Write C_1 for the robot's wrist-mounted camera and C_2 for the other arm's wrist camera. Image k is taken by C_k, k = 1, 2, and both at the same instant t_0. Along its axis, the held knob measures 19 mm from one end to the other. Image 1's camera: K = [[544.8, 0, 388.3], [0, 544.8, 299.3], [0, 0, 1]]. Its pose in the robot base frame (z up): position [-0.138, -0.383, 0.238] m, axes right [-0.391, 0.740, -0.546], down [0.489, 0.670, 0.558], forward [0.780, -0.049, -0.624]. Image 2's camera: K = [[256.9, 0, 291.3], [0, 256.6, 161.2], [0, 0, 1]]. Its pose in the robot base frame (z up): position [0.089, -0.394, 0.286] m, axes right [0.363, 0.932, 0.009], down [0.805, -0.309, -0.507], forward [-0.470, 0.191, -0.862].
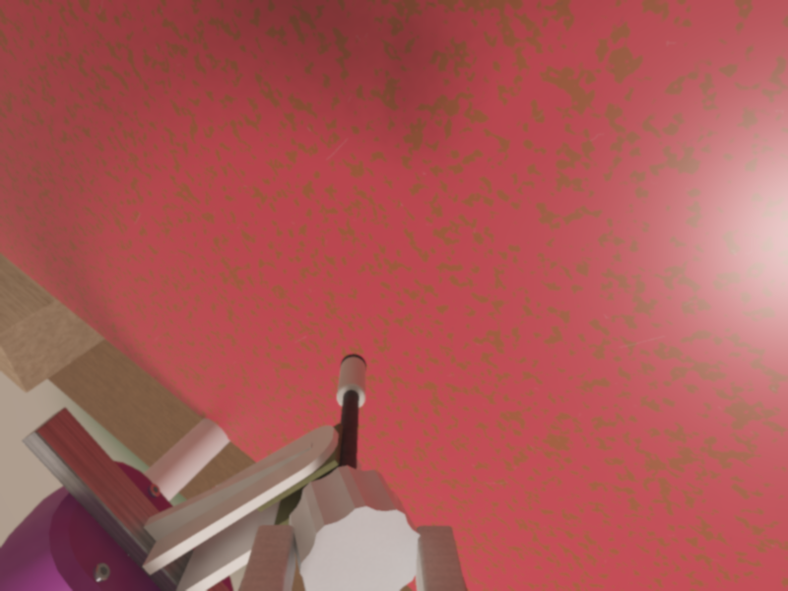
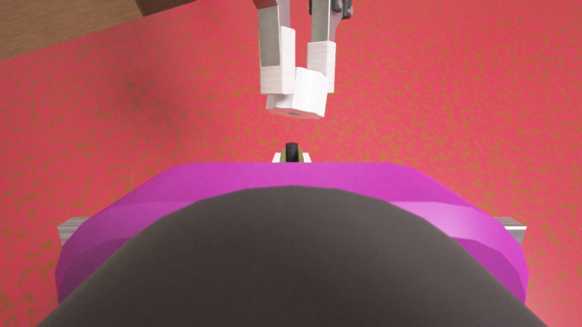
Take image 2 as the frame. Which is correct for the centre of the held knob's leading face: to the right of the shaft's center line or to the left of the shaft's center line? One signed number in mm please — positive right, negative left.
1.5
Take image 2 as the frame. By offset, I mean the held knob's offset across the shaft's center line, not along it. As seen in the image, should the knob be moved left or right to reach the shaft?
Left
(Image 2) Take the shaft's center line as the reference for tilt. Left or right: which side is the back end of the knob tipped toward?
Right
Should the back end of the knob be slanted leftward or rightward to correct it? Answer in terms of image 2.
It should be slanted leftward.
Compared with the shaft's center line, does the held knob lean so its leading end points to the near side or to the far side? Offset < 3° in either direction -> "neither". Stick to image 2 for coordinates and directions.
near side
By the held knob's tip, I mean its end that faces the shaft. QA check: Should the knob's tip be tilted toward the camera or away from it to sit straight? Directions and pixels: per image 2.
The tip should be tilted 14.0° away from the camera.
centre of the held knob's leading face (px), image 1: (344, 515)
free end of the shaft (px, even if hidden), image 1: (345, 477)
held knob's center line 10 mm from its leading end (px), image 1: (353, 539)
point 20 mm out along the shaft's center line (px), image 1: (342, 521)
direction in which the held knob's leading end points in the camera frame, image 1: [-0.31, -0.22, 0.92]
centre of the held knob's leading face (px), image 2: (294, 114)
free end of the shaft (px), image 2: (291, 143)
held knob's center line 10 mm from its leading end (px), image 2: (297, 94)
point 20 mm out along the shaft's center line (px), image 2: (291, 105)
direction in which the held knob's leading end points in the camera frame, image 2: [-0.13, 0.99, 0.04]
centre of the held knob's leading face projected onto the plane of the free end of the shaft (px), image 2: (294, 143)
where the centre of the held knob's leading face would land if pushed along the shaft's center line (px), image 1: (346, 482)
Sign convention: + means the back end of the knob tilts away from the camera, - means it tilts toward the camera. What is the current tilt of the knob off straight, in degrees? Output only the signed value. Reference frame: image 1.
-2.3
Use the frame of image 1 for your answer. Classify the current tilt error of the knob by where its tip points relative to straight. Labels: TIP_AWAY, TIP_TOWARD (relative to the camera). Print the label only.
TIP_AWAY
